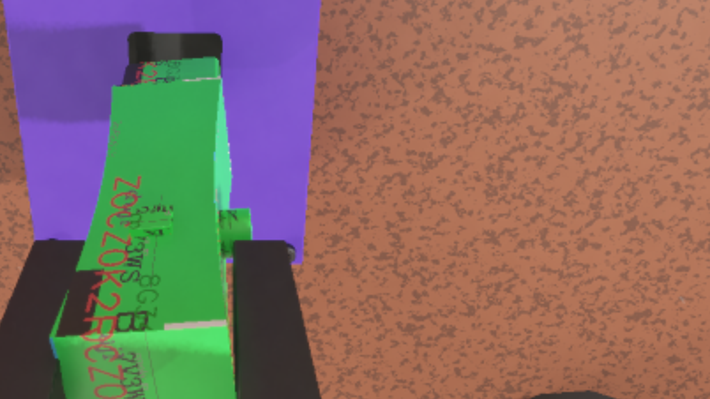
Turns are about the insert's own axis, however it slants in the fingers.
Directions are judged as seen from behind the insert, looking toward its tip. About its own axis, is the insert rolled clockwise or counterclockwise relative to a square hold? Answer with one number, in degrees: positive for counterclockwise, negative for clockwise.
+6
